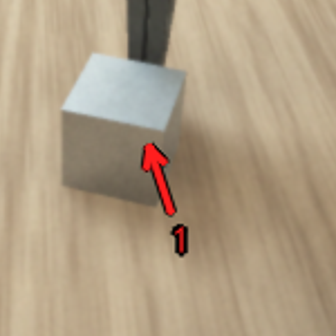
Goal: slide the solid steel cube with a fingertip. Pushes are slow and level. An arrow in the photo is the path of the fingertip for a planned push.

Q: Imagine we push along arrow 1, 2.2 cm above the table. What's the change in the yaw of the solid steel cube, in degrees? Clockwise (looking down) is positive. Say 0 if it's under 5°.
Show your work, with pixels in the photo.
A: The push goes from (170, 211) to (149, 147).
In the photo, it goes mostly up.
The center of mass is at (124, 128). Projected to the push's height, it's at (124, 120).
The push's line passes right of the center of mass.
Pushing up, right of the center of mass, turns it counterclockwise.
Answer: -10
